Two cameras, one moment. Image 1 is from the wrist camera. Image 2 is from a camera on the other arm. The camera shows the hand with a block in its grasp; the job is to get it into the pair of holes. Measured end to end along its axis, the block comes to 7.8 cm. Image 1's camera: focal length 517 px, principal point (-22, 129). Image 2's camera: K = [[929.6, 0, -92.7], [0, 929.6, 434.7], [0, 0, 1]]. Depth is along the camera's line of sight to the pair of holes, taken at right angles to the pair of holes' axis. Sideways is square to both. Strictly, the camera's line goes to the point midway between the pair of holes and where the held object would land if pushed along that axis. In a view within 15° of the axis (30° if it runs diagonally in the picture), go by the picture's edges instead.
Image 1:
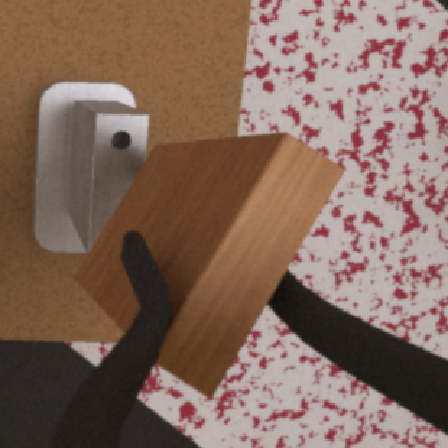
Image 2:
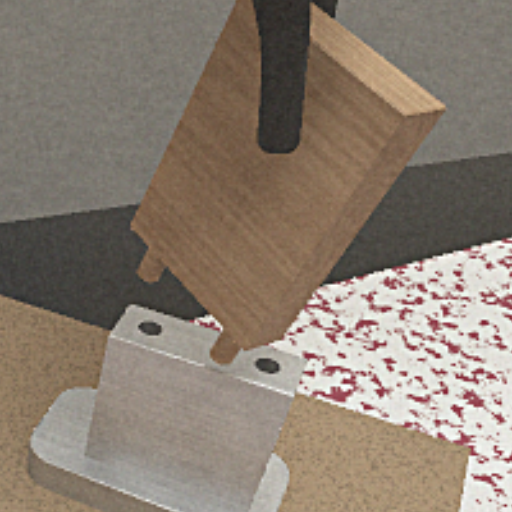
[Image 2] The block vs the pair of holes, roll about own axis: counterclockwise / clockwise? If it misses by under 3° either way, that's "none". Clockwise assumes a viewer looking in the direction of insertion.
clockwise

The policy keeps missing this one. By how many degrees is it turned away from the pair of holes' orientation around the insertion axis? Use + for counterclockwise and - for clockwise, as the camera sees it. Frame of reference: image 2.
-31.3°
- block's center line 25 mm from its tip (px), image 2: (224, 243)
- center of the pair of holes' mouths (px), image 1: (118, 186)
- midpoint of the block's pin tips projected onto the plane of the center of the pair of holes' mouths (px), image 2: (177, 336)

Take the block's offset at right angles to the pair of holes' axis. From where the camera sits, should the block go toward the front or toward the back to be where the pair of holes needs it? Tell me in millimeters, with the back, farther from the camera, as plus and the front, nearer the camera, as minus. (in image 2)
-1.5 mm

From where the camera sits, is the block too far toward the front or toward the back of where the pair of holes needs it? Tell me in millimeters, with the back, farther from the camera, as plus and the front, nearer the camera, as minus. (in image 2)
+1.5 mm
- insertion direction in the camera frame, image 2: [-0.02, 0.73, 0.68]

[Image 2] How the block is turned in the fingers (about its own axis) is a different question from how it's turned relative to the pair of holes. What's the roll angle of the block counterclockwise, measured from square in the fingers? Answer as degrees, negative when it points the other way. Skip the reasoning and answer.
-31.2
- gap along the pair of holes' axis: 6.8 mm
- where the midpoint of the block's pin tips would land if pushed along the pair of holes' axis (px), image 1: (115, 211)

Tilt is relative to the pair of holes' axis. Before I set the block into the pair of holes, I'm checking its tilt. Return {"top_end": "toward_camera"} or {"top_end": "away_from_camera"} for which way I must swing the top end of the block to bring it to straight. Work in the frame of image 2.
{"top_end": "away_from_camera"}

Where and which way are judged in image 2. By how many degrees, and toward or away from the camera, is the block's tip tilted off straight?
4.3 degrees, away from the camera.
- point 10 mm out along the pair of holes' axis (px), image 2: (216, 316)
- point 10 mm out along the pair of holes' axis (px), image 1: (125, 195)
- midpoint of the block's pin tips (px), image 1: (120, 217)
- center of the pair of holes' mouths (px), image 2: (207, 346)

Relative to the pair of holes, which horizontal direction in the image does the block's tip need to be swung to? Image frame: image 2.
Right

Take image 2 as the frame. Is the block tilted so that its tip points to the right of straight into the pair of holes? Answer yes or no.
no
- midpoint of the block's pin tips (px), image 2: (182, 315)

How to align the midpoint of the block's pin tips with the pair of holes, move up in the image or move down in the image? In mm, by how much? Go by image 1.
8.7 mm up

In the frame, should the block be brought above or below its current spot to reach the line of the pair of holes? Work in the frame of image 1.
Above
